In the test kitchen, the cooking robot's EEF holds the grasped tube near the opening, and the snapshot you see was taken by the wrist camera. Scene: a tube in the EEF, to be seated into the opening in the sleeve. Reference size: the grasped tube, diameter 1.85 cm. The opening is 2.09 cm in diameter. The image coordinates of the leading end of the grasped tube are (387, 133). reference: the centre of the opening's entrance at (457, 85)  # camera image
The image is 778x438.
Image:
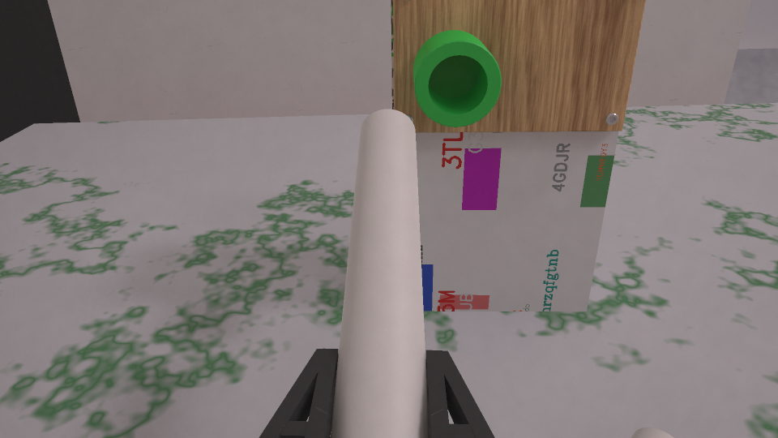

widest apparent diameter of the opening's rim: 61 px
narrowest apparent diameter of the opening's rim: 57 px
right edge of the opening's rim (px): (487, 85)
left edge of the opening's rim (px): (428, 85)
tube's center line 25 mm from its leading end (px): (386, 178)
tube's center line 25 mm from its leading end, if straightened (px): (386, 159)
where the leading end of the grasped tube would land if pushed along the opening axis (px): (388, 117)
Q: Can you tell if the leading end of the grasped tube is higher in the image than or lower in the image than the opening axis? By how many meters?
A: 0.0119 m lower
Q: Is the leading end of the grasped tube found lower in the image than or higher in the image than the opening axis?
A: lower
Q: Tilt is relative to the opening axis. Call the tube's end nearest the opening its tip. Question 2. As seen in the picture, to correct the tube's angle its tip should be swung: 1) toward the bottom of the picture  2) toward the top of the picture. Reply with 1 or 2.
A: 1
